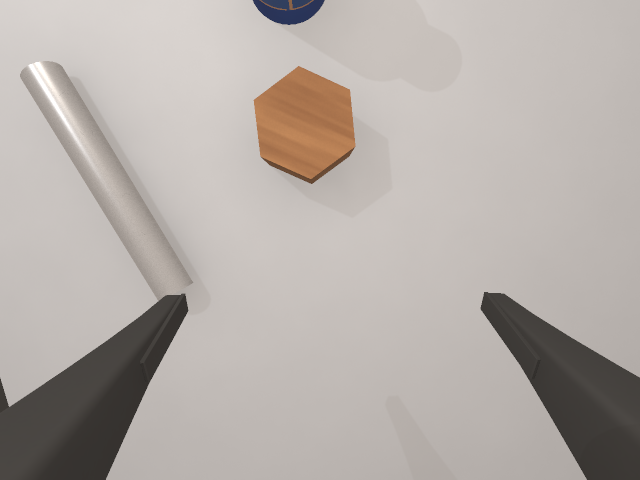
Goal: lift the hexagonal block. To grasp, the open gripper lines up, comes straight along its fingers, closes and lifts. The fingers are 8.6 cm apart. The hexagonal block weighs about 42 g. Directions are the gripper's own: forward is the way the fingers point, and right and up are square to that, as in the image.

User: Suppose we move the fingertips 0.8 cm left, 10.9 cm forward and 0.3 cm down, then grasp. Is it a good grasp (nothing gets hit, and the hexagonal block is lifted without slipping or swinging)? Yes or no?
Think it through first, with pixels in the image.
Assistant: Open fingertips: (235, 195) and (385, 195)
Their height above the table: 1.1 cm
Way in: clear.
Between the pads: nothing. They close 0.5 cm to the side of it.
Answer: No

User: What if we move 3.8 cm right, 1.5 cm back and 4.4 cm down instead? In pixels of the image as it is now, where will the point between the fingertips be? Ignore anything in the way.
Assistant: (457, 448)

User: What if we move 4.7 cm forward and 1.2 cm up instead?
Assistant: (329, 206)

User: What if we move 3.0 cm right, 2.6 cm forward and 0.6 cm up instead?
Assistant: (416, 243)

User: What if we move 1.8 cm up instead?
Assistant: (336, 245)
